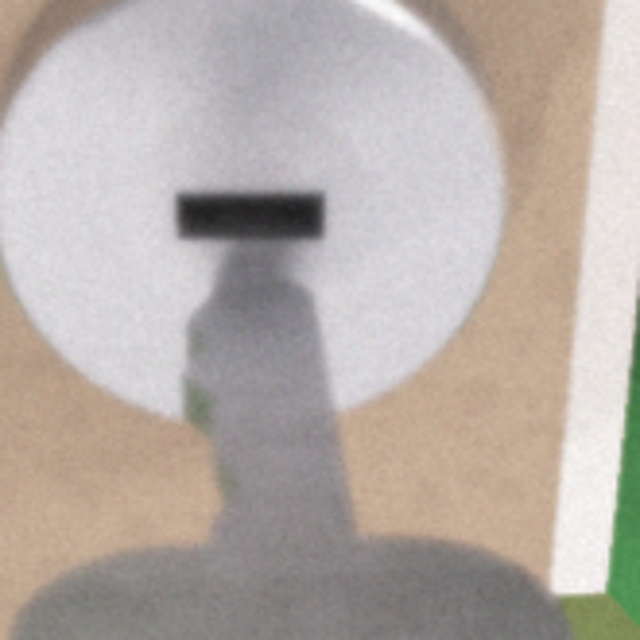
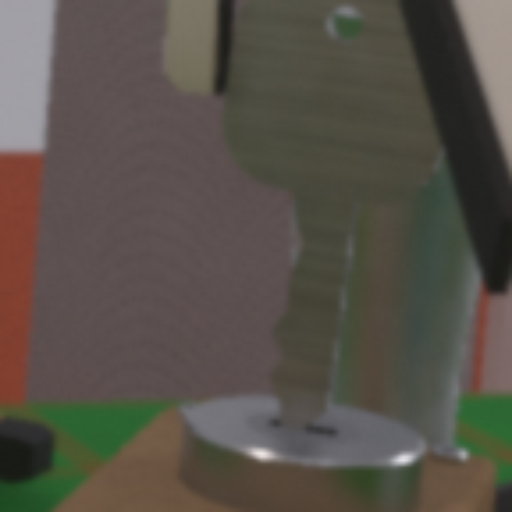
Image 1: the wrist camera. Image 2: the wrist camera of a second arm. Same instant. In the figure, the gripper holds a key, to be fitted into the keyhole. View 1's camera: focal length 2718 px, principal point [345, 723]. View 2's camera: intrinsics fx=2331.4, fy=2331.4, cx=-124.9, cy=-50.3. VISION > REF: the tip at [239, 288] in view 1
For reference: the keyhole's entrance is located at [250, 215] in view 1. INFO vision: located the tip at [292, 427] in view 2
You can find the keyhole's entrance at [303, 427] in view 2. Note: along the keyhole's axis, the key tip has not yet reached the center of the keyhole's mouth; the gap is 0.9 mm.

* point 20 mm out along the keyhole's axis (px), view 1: [261, 416]
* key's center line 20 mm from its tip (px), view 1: [265, 482]
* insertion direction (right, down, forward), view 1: [-0.05, -0.64, 0.77]
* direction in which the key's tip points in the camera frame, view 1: [-0.10, -0.61, 0.79]
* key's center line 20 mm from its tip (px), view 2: [314, 261]
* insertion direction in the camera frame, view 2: [-0.07, 1.00, 0.07]
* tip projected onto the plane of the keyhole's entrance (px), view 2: [291, 434]
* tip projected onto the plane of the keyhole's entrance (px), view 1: [238, 280]
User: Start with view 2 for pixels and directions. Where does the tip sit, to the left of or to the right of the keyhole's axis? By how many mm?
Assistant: 1.3 mm left
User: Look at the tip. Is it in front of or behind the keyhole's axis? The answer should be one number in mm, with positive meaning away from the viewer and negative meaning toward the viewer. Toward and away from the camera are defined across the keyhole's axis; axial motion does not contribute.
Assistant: -3.9
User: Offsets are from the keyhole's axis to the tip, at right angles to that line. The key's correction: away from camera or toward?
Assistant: Away from the camera.
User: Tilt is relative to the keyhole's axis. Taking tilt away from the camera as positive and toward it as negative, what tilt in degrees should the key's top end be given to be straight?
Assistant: -2°
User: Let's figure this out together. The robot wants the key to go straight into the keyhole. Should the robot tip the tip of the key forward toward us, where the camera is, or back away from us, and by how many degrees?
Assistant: Back away from us, 2 degrees.
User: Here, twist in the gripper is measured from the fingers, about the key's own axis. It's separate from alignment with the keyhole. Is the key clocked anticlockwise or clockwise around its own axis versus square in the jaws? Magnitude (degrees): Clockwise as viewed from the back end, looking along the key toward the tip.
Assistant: 0 degrees
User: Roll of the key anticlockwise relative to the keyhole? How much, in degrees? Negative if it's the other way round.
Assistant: +1
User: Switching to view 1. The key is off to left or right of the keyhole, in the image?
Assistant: Left
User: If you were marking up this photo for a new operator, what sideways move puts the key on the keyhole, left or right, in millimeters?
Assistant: Right, 0.8 mm
